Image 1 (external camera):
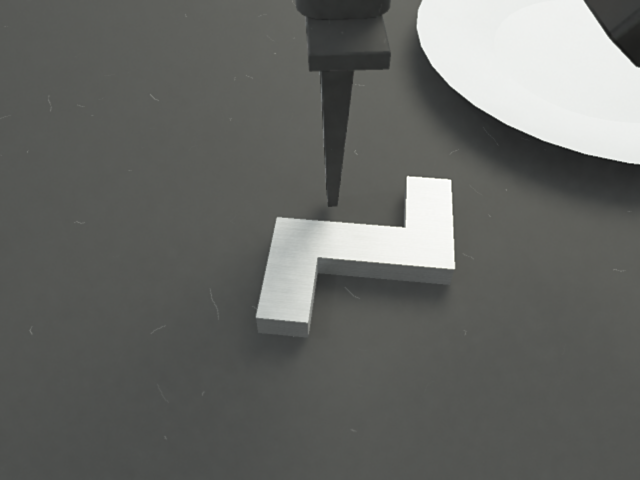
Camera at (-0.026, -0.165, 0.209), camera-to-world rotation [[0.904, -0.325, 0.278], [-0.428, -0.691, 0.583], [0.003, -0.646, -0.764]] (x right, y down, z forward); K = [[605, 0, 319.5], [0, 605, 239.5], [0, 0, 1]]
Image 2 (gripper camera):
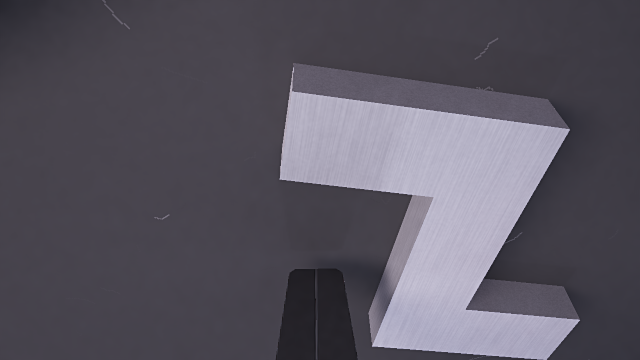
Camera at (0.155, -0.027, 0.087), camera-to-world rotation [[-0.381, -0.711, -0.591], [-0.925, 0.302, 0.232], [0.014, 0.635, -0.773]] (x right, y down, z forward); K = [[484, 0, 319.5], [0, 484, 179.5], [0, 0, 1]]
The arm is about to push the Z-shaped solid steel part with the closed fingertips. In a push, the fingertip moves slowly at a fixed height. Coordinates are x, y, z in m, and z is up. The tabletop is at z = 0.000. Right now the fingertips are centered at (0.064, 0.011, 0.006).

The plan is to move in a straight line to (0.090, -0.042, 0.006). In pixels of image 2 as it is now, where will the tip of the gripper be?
(508, 129)

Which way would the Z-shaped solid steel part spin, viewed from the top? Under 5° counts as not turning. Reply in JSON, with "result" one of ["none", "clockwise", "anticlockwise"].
{"result": "clockwise"}

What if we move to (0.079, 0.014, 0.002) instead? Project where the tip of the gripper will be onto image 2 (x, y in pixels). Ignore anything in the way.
(278, 227)

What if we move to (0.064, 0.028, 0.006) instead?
(256, 290)

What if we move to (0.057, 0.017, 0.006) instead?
(303, 294)
